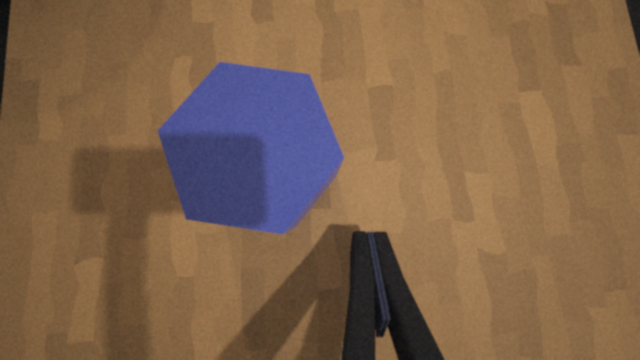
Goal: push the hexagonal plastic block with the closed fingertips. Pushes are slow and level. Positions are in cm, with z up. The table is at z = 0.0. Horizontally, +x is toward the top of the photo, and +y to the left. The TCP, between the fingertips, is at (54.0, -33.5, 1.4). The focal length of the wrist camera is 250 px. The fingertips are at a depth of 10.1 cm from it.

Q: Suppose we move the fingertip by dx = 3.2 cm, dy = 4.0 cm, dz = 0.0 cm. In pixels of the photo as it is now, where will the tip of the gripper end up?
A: (272, 163)

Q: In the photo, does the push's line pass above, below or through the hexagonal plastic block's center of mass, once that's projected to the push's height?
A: Through it

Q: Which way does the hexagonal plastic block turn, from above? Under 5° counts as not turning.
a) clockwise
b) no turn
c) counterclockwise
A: b
